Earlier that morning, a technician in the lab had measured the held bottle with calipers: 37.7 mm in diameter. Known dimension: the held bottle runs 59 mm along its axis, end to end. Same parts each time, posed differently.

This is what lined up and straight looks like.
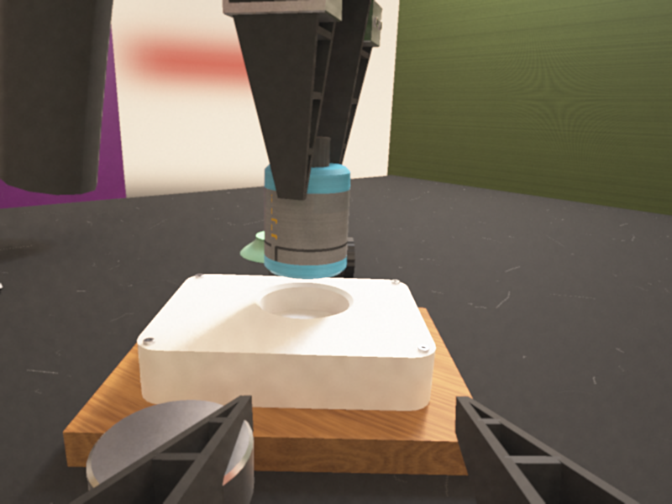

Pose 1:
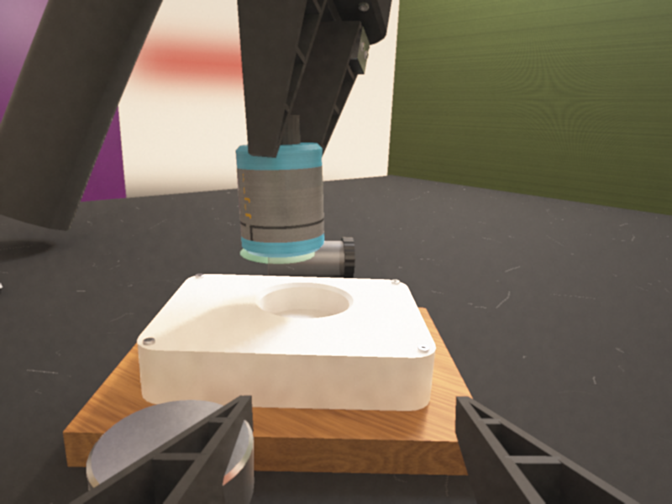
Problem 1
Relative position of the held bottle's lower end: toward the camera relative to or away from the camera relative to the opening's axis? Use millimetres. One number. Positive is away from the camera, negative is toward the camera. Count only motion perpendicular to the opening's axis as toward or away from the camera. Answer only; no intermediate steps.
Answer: 3.7

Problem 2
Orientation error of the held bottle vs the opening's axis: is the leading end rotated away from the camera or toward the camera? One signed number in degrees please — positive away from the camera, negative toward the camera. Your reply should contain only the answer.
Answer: -1

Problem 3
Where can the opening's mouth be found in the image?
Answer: (304, 298)

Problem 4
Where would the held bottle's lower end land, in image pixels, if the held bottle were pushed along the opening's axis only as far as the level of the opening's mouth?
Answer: (283, 295)

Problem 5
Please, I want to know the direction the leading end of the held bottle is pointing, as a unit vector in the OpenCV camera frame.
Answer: [0.02, 0.96, 0.27]

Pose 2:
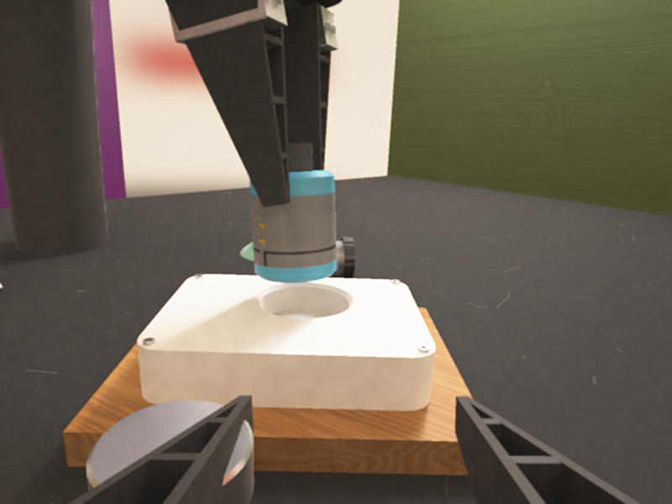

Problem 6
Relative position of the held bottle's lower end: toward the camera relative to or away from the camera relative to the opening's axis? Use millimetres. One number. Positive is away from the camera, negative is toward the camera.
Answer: 0.5

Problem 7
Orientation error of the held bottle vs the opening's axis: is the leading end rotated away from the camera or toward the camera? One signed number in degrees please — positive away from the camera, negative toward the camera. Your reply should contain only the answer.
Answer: -5

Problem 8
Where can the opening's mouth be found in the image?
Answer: (304, 298)

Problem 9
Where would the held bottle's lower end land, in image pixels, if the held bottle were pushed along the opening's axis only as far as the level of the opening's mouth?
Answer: (295, 298)

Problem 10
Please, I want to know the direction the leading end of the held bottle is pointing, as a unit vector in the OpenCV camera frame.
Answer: [0.03, 0.98, 0.21]

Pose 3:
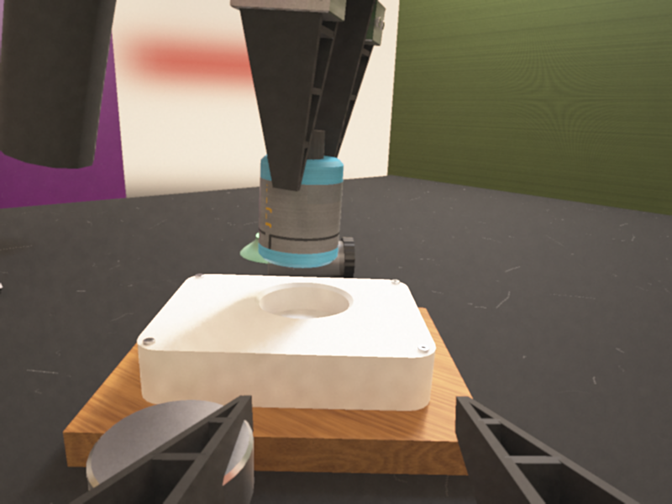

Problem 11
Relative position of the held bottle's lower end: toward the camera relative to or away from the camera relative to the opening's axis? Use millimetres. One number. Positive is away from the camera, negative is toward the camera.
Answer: 8.8

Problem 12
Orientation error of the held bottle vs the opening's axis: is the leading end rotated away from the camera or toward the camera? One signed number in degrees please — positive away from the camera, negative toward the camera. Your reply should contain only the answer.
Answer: 1

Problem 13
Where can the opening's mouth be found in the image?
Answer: (304, 298)

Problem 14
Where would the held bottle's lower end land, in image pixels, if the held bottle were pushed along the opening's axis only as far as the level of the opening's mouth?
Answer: (297, 291)

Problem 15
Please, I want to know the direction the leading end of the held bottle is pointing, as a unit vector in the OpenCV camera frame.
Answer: [-0.07, 0.95, 0.30]

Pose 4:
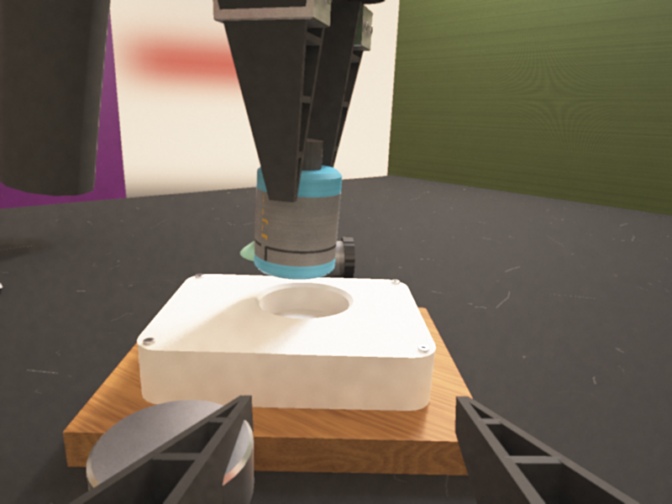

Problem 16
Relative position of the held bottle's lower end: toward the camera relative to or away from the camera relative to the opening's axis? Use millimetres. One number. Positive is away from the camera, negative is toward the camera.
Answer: 4.5

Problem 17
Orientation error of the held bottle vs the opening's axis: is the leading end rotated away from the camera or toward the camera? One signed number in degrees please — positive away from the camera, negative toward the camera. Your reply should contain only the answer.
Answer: 2

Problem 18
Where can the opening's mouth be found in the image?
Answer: (304, 298)

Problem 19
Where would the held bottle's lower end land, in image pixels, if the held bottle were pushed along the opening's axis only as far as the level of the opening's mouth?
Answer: (293, 294)

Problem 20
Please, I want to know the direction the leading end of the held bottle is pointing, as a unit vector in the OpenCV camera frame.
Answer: [-0.08, 0.95, 0.31]

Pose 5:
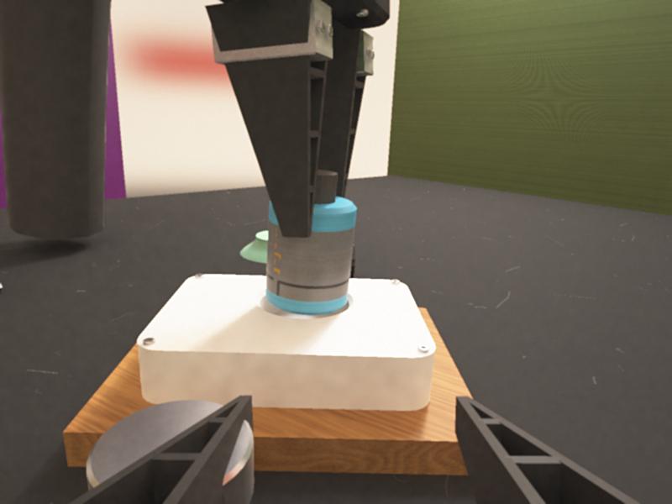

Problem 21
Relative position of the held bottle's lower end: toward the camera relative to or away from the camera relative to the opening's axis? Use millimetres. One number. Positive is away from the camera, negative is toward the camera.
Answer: -5.4

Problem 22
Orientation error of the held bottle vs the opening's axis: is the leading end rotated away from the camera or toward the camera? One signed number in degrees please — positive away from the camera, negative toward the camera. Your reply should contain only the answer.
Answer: 1

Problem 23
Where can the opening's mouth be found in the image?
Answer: (304, 298)

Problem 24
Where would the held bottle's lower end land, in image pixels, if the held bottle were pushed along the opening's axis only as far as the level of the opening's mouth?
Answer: (306, 302)

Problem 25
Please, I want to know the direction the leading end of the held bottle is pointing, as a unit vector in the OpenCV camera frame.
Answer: [-0.08, 0.95, 0.29]

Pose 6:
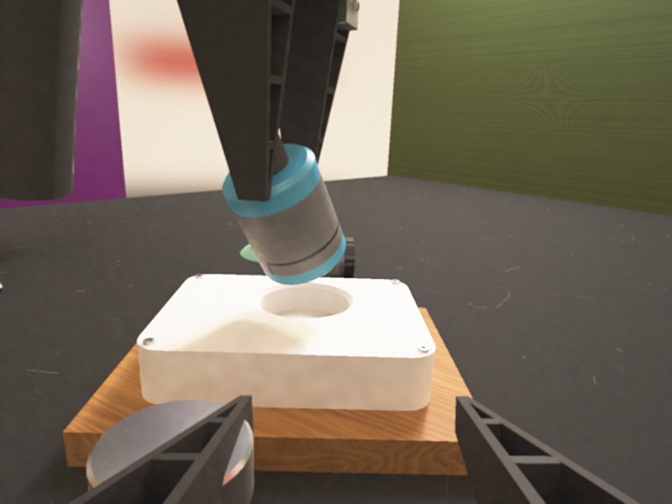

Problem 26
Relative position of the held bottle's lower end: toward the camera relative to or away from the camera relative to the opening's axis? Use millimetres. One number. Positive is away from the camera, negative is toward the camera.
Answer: -9.0

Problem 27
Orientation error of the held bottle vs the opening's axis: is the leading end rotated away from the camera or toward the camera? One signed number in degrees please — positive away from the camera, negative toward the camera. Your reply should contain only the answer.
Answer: 23

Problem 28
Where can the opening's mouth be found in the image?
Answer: (304, 298)

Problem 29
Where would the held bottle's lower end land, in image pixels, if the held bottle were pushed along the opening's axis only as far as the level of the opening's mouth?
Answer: (304, 305)

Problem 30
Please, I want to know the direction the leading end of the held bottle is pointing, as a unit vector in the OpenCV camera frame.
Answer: [0.29, 0.73, 0.61]

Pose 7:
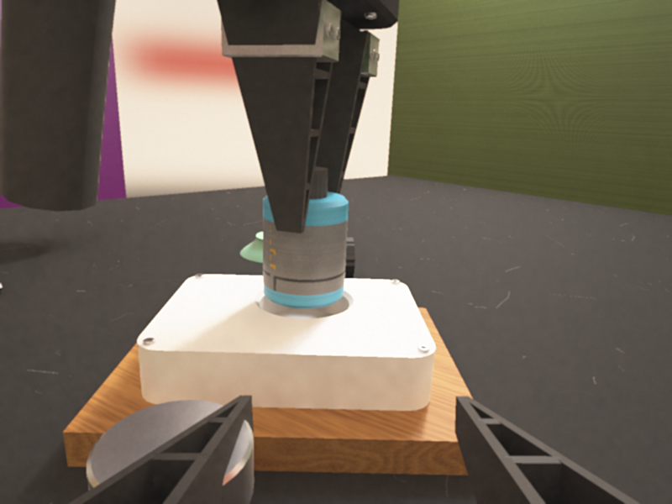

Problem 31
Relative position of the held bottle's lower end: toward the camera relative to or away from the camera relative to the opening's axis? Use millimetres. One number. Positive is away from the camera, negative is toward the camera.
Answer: -0.8

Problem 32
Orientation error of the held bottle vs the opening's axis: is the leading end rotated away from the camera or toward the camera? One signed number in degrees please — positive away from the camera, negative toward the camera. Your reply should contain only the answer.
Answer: 0

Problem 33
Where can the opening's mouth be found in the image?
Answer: (304, 298)

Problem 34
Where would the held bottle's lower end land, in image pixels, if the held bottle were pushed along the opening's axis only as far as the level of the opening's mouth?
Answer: (303, 299)

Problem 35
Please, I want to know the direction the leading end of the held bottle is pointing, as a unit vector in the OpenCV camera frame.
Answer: [-0.04, 0.96, 0.29]
